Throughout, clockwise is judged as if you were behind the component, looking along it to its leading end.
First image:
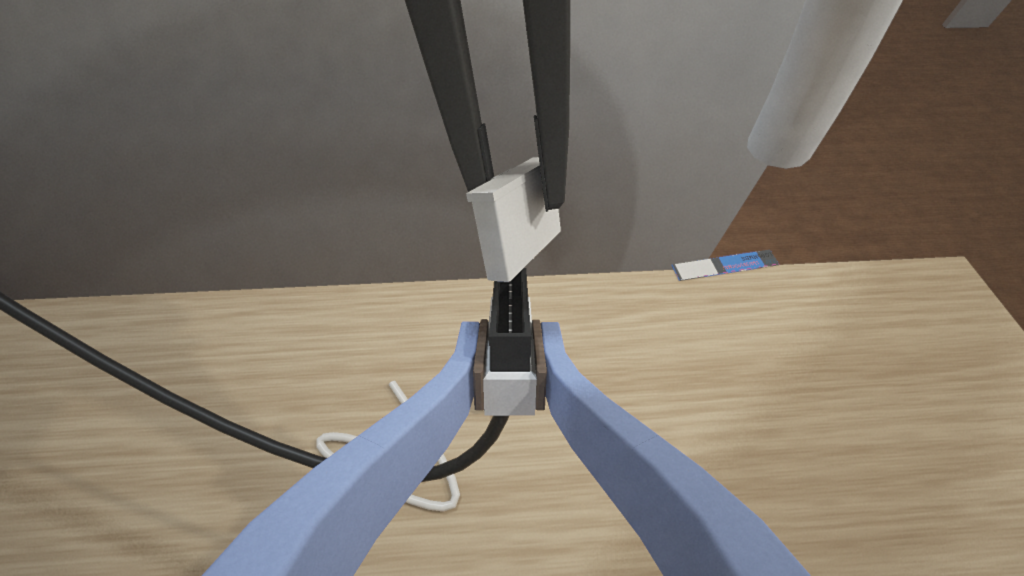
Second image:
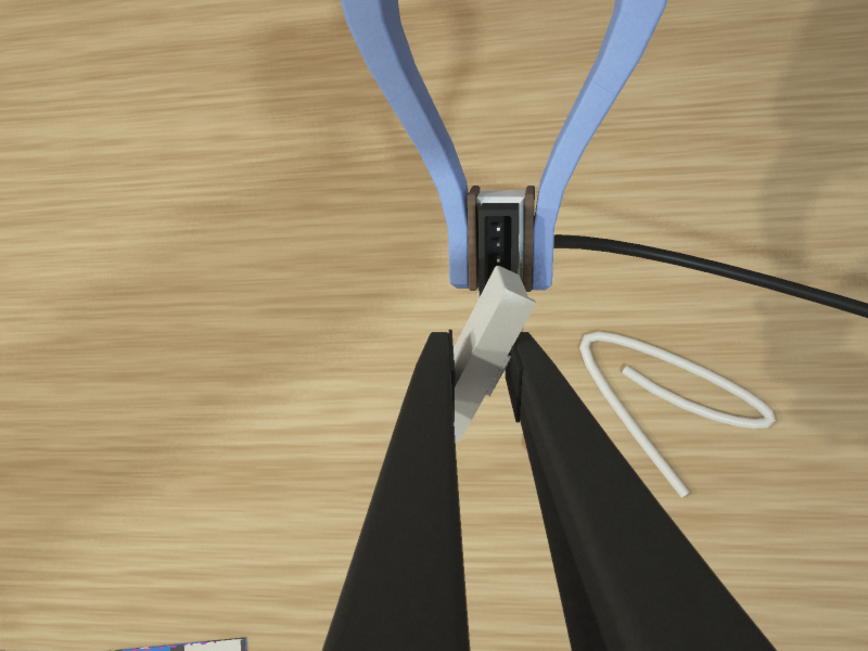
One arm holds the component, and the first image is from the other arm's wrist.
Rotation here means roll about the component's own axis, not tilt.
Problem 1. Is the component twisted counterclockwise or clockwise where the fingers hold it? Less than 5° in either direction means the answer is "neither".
Clockwise
